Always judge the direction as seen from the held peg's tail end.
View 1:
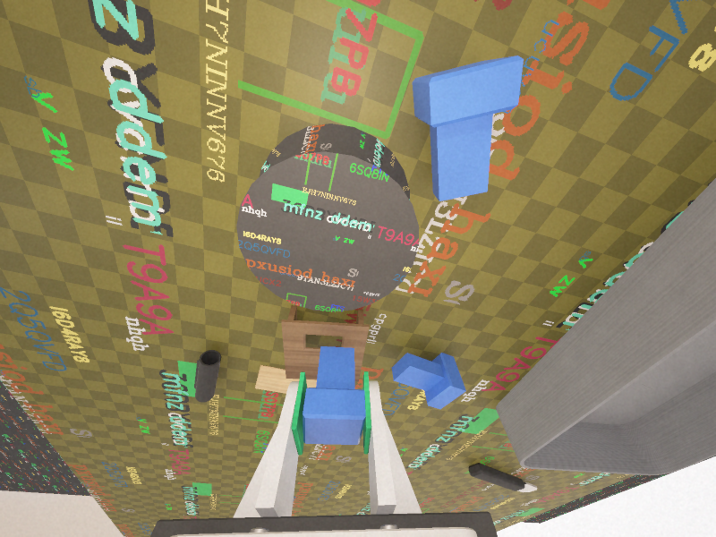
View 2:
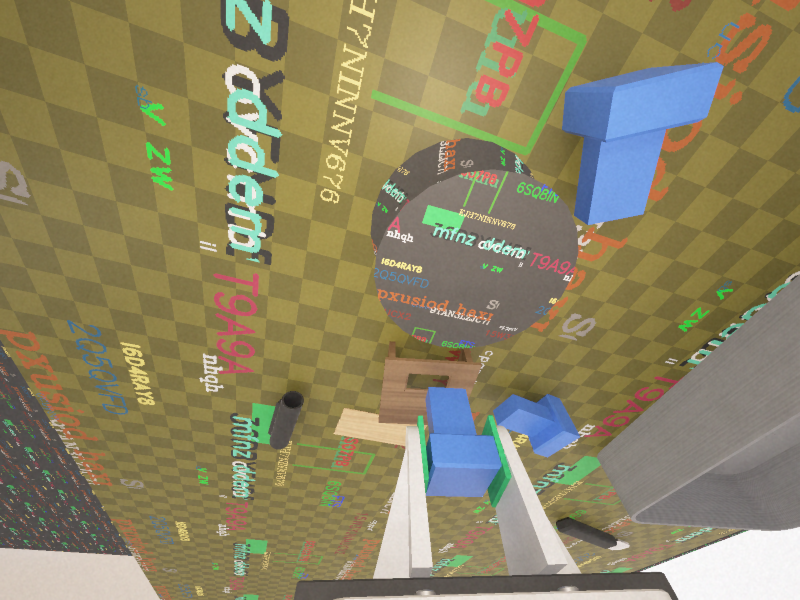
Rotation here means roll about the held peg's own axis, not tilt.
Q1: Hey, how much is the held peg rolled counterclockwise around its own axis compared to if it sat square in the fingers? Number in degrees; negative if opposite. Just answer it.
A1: -5
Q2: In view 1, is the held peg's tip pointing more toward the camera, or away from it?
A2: away
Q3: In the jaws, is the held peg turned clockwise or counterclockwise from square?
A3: clockwise
